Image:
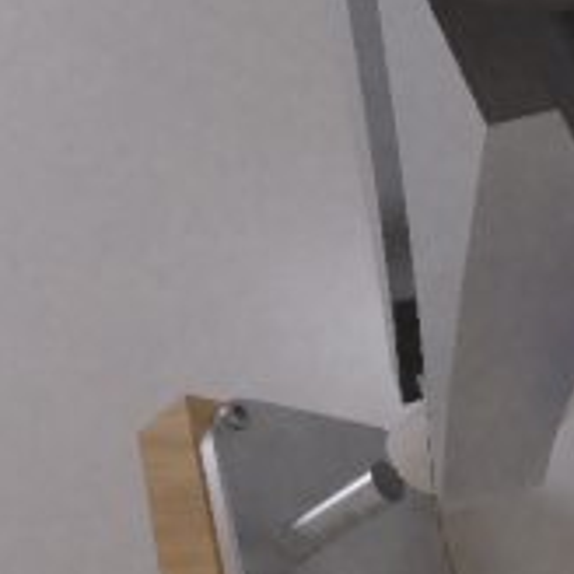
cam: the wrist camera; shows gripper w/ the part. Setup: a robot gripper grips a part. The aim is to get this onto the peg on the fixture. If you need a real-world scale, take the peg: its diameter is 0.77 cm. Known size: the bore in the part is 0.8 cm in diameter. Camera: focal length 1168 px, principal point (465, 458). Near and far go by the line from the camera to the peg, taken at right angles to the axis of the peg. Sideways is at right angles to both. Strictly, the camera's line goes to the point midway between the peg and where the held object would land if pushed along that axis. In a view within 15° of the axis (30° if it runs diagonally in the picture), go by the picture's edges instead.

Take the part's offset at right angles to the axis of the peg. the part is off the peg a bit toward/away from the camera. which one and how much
toward, 2 mm

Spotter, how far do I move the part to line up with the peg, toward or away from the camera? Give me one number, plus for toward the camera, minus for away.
-2 mm

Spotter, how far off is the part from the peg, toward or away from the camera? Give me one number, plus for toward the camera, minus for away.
+2 mm

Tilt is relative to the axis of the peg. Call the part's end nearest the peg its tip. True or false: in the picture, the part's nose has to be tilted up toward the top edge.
True

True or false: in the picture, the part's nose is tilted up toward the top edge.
False

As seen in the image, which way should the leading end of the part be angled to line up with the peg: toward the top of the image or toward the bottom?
top
